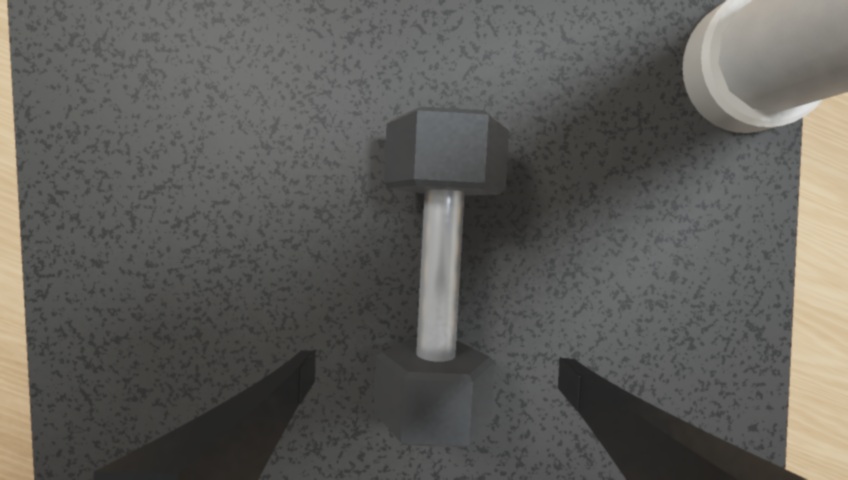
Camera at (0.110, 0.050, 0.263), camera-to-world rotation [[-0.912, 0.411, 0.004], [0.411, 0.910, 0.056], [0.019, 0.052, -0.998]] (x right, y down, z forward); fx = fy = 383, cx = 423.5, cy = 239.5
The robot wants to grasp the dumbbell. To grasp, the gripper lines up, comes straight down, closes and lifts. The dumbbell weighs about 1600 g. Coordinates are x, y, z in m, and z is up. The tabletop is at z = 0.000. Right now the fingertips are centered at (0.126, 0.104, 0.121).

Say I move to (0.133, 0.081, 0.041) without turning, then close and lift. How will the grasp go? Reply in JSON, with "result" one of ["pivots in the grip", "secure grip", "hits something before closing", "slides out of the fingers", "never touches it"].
{"result": "slides out of the fingers"}
